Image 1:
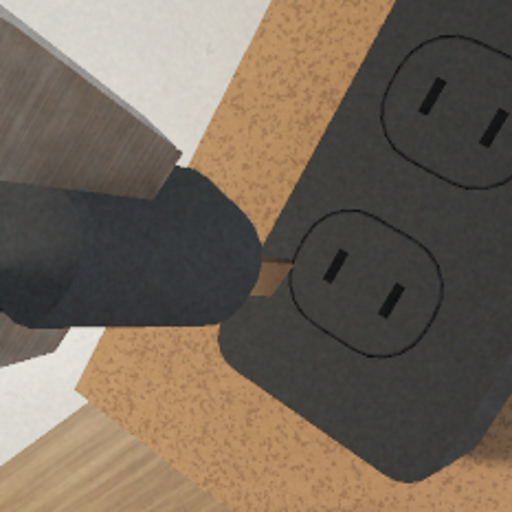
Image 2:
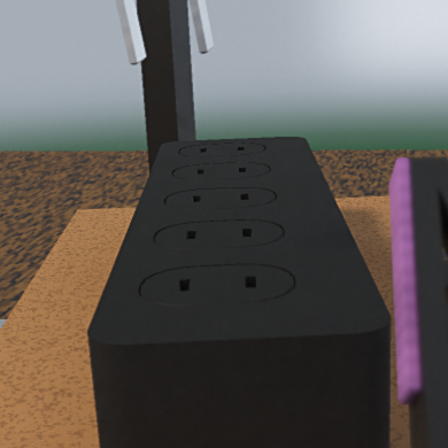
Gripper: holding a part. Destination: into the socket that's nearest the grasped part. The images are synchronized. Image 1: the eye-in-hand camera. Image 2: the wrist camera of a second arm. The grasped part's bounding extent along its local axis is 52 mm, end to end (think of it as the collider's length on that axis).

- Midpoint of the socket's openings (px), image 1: (363, 283)
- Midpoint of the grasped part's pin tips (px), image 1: (253, 251)
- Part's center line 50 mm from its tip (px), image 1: (27, 231)
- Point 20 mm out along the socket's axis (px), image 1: (326, 283)
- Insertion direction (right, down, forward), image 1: [0.50, -0.03, 0.87]
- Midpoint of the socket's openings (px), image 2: (217, 283)
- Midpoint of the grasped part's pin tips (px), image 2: (172, 56)
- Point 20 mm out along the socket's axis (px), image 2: (211, 180)
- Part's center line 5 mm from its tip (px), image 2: (166, 28)
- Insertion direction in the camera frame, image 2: [0.03, 0.95, 0.32]
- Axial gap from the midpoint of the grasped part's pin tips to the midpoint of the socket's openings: 42 mm
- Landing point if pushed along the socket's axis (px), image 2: (187, 281)
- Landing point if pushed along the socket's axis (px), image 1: (344, 256)
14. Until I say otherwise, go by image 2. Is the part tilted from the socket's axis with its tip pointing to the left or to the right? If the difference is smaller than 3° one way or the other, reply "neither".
Right
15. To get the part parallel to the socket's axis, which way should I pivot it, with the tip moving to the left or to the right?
Left
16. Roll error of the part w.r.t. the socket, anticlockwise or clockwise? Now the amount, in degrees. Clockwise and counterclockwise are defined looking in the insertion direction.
Clockwise, 9°
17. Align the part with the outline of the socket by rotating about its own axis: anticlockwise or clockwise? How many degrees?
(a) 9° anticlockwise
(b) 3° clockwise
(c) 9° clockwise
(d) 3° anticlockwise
a
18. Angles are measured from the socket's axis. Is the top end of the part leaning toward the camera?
Yes
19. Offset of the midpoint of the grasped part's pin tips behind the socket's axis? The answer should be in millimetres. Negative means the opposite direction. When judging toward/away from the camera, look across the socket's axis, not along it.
+3
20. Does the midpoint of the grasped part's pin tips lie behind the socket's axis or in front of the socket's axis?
Behind
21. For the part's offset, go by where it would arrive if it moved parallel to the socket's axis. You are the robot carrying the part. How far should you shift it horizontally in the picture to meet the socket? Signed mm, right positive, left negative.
+6 mm
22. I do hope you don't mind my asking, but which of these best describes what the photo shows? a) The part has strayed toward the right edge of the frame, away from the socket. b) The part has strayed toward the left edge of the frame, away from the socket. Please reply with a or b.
b
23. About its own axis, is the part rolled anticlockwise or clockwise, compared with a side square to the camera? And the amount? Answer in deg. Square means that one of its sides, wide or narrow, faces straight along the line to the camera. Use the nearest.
Clockwise, 14°
